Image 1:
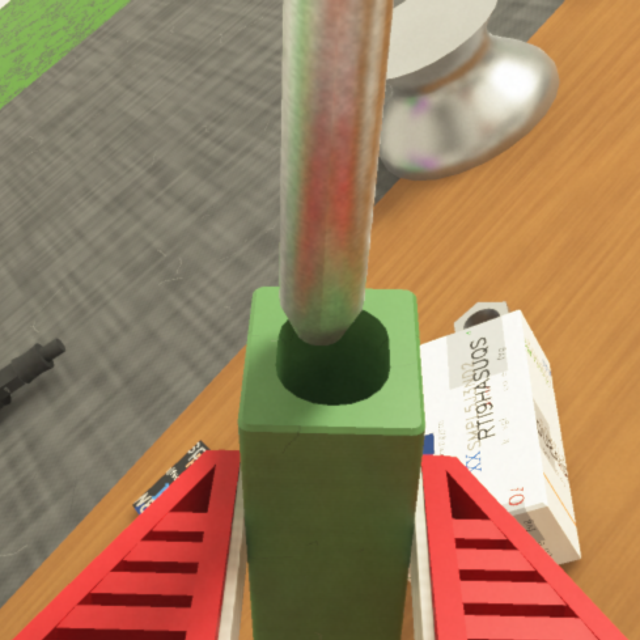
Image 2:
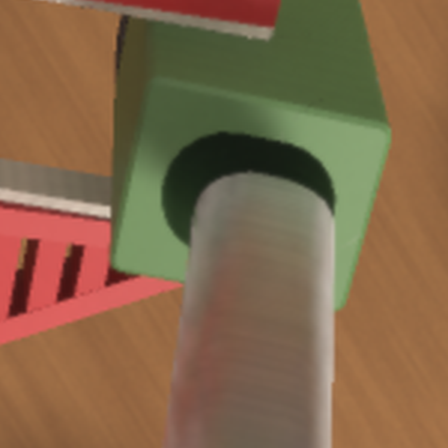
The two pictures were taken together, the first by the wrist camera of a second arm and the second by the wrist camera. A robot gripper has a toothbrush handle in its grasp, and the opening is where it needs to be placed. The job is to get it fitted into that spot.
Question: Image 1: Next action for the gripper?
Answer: Tilt the toothbrush handle's rear end 4° away from the camera, pivoting on its leading end. Move the toothbrush handle 0.0012 m right. Then push it straight in.
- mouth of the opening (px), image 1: [333, 352]
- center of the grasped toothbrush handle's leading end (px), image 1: [320, 320]
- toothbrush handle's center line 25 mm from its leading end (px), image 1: [335, 45]
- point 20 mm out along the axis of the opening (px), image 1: [338, 143]
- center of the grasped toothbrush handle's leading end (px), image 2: [265, 202]
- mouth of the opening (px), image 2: [248, 200]
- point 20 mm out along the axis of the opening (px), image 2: [259, 317]
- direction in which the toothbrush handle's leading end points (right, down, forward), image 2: [0.07, -0.62, 0.78]
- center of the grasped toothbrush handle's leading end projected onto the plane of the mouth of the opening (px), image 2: [263, 187]
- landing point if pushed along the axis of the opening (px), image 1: [319, 344]
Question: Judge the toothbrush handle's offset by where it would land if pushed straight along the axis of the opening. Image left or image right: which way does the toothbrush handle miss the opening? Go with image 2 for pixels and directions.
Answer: Image right
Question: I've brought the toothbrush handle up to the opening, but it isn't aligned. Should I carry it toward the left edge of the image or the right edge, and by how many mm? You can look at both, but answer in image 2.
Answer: The left edge, 1.2 mm
